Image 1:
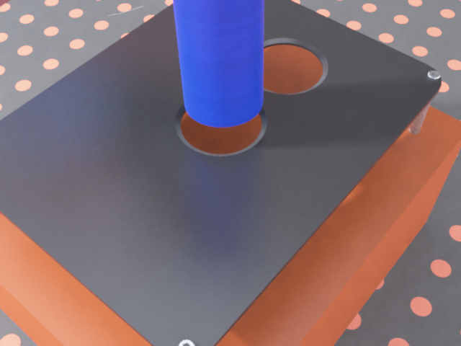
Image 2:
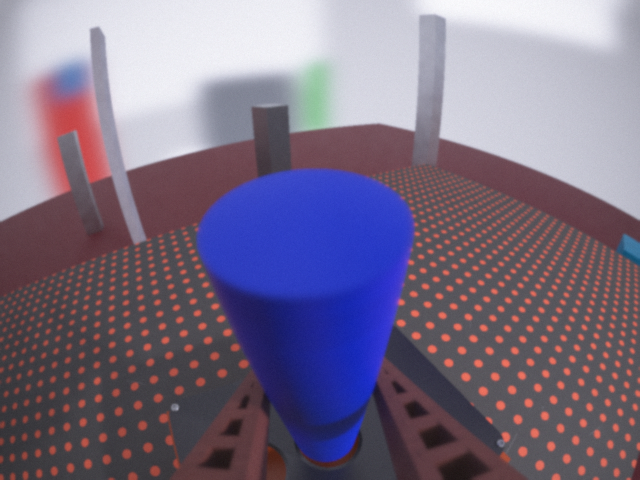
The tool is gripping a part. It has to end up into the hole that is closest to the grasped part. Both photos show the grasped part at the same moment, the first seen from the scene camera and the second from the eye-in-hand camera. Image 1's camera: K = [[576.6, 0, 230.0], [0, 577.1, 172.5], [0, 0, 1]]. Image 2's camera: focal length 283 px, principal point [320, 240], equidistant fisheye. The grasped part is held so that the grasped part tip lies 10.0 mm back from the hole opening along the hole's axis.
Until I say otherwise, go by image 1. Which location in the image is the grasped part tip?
[223, 101]
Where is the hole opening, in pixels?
[221, 120]
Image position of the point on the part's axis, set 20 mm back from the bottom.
[221, 57]
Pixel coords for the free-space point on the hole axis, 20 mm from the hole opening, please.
[219, 83]
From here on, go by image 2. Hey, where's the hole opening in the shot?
[328, 439]
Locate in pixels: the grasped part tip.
[325, 434]
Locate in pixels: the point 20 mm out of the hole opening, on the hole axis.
[328, 427]
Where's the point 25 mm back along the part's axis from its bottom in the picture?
[324, 423]
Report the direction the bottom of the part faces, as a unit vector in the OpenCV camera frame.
[0.04, 0.78, 0.62]
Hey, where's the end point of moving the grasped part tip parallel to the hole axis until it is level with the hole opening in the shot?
[325, 440]
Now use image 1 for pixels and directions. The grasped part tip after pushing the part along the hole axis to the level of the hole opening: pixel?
[224, 119]
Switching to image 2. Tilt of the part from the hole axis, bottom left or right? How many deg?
1 deg right
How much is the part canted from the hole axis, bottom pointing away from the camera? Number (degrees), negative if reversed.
+6
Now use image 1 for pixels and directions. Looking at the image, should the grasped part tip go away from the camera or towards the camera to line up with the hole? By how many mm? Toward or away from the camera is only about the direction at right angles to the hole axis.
0.8 mm towards
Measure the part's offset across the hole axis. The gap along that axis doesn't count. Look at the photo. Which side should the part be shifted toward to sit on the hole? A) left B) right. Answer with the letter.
A
